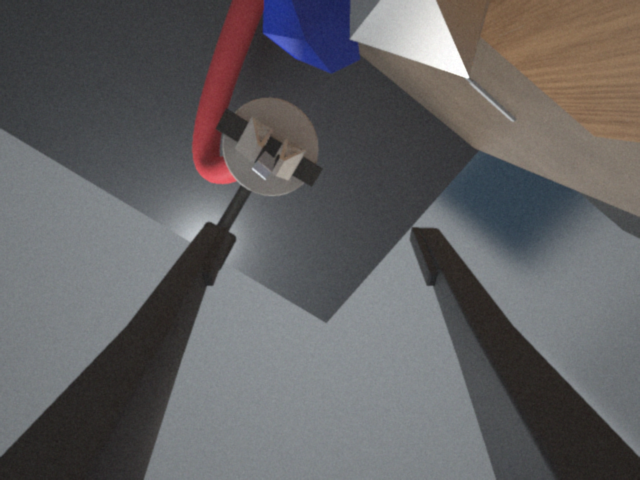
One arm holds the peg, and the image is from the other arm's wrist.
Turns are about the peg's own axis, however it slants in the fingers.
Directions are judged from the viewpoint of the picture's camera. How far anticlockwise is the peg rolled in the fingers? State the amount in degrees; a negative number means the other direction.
-9
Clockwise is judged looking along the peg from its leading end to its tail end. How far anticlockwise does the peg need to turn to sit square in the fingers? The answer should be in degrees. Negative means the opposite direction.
9
